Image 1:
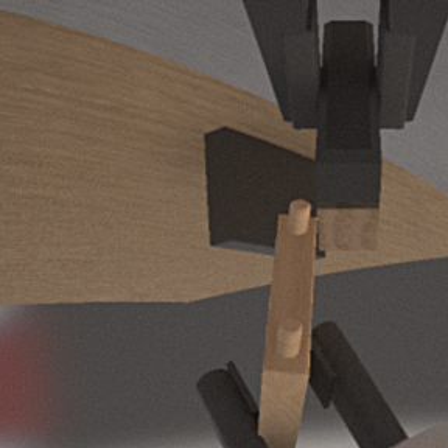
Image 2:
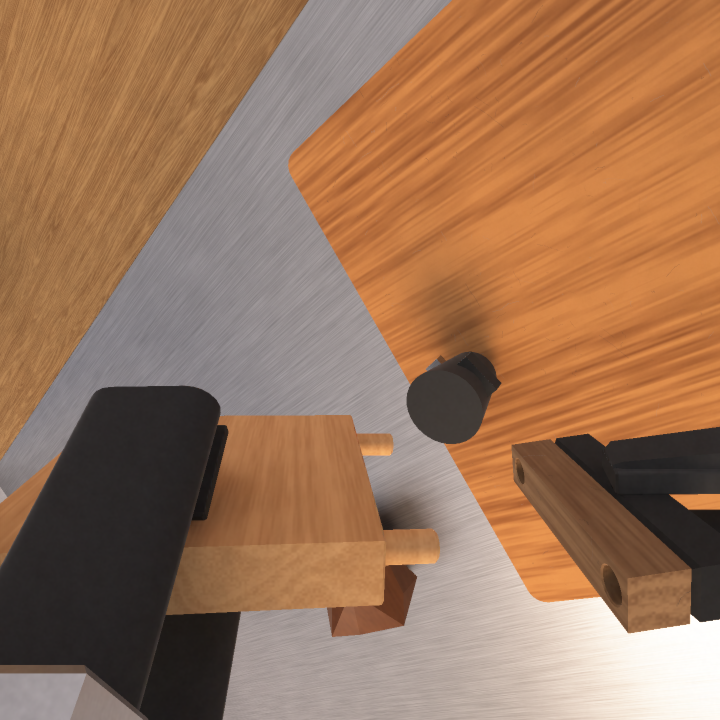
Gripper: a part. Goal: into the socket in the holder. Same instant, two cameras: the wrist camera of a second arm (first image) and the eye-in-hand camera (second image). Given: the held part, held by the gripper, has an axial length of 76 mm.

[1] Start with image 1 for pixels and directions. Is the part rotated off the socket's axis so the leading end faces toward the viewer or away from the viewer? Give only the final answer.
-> Away

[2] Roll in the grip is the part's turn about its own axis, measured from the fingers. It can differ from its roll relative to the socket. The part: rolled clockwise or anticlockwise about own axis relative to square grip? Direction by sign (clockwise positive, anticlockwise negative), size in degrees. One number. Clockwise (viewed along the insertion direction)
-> -30.1

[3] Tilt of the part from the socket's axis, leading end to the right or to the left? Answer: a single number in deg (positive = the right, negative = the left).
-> 9.5

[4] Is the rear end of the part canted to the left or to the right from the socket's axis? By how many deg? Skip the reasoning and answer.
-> 9.5 degrees left

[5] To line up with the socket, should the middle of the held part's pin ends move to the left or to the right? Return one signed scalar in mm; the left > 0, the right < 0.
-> -13.8

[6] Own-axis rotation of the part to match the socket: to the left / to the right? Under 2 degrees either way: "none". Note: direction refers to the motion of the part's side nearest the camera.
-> none
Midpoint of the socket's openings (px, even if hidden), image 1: (348, 161)
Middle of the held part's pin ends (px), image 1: (295, 258)
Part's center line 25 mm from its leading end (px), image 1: (287, 318)
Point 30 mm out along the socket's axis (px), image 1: (348, 249)
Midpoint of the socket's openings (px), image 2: (556, 517)
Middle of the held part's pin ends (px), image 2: (409, 484)
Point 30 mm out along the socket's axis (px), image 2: (427, 536)
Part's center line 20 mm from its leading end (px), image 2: (318, 486)
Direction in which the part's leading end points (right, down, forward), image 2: [0.99, 0.01, 0.11]
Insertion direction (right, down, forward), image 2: [0.99, -0.14, 0.02]
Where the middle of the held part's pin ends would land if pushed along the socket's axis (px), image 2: (554, 463)
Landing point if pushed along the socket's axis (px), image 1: (286, 164)

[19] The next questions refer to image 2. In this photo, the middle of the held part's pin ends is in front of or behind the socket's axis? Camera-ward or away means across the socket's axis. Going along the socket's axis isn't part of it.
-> In front
